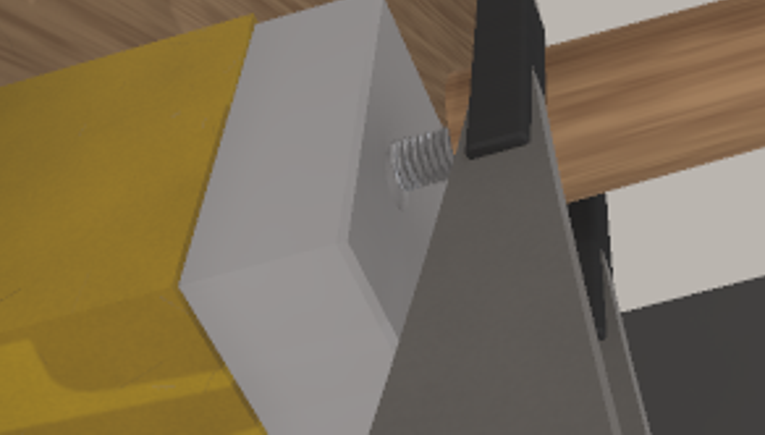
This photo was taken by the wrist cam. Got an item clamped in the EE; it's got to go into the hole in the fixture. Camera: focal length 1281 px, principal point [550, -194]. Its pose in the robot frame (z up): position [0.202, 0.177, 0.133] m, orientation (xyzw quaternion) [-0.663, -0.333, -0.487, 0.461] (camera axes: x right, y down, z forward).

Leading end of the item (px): [399, 166]
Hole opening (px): [397, 179]
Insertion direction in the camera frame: [-0.95, 0.29, 0.10]
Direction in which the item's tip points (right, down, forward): [-0.95, 0.29, 0.10]
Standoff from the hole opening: 1.9 mm
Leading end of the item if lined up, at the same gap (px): [408, 175]
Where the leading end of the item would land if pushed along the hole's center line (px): [387, 169]
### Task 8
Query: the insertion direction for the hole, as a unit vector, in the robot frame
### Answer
[0.00, 0.00, -1.00]
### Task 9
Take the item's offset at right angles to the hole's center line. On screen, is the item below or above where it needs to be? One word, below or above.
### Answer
above
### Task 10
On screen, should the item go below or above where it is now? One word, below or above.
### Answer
below
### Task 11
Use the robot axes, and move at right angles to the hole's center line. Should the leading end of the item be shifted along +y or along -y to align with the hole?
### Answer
+y
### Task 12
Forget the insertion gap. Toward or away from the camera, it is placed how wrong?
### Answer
Too much toward the camera
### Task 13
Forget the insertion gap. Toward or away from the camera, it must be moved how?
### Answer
Away from the camera
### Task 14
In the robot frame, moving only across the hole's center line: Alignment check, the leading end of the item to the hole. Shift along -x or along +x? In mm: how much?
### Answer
+x, 3.6 mm
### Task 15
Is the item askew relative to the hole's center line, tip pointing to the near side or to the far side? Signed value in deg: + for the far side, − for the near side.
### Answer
+0.1
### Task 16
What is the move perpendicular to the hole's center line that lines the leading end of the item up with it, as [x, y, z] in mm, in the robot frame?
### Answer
[3.6, 2.3, 0.0]
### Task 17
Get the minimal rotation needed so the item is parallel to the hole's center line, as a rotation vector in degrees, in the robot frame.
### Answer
[0, 0, 0]
